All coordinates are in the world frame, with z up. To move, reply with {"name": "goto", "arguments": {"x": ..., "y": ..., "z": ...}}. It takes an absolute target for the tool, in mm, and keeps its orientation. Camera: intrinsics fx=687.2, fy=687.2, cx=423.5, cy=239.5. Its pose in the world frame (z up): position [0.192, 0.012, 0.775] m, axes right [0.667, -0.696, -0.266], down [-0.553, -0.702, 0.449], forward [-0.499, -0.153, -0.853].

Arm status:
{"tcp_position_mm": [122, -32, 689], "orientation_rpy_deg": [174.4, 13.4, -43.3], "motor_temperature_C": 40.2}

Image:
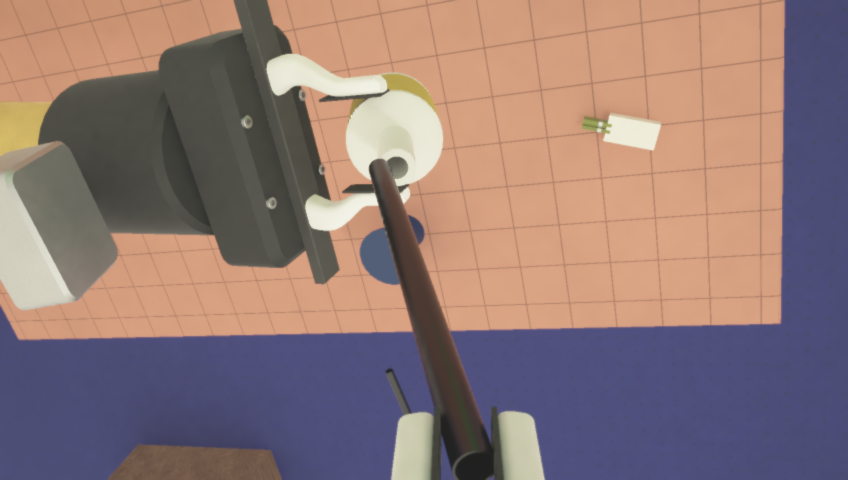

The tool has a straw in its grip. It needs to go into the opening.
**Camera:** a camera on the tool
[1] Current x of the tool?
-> 122 mm
